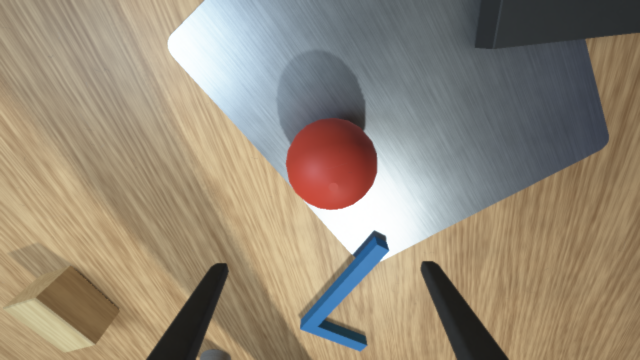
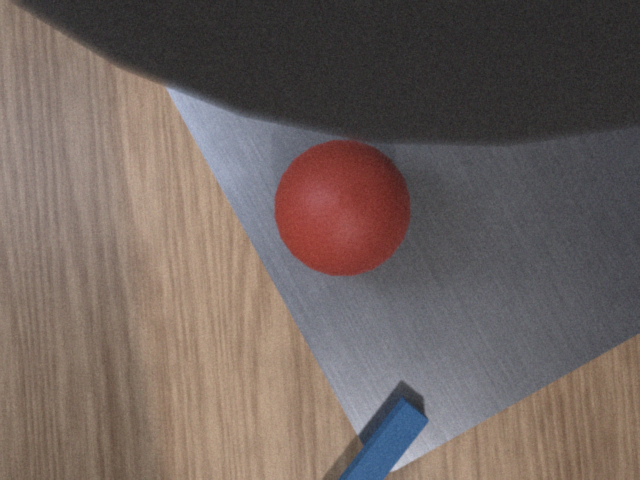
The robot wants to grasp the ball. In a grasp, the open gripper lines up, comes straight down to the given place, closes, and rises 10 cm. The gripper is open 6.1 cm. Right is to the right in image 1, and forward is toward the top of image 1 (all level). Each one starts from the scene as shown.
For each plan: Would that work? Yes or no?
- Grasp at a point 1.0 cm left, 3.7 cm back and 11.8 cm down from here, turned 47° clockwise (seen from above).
No
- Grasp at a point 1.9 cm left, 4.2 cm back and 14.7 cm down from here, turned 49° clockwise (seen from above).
No
